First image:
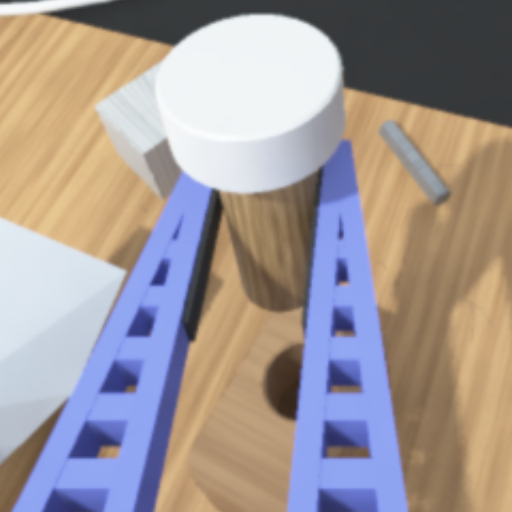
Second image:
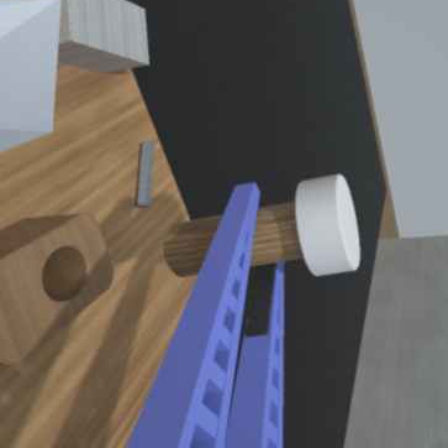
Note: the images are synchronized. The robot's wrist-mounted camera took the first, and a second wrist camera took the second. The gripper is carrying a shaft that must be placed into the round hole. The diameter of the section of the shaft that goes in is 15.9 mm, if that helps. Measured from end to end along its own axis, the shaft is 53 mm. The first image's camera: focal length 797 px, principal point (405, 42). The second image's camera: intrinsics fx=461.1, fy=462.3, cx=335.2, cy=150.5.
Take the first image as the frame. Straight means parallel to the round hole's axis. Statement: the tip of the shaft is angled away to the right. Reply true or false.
false

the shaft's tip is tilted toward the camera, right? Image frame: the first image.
yes

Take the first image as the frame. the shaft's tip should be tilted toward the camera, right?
no

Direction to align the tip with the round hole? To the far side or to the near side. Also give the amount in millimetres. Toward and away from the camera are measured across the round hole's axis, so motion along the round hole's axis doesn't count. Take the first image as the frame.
Near side, 6 mm

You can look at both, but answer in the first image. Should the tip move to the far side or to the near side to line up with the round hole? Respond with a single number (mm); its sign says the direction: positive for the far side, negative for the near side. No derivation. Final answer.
-6

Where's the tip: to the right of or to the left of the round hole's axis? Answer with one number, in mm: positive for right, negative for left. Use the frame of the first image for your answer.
2

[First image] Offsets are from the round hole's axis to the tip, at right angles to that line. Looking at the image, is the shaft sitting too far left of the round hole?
No

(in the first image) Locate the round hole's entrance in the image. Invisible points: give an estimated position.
(303, 379)

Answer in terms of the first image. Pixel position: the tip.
(285, 278)

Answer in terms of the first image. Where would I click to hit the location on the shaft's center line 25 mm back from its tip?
(270, 193)

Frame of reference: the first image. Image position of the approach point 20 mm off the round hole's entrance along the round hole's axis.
(292, 343)

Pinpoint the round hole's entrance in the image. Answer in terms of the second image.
(67, 273)

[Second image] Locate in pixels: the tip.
(175, 250)

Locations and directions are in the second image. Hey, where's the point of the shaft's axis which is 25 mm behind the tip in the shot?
(255, 237)

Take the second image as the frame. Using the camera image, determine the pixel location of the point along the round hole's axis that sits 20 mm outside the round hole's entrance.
(121, 271)

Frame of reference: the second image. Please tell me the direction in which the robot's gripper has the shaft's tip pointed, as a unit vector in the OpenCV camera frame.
[-0.97, 0.19, 0.16]

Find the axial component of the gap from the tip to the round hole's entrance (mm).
36 mm

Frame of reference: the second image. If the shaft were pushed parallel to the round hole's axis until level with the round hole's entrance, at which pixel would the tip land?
(77, 256)

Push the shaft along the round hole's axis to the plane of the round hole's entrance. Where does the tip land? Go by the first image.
(304, 350)
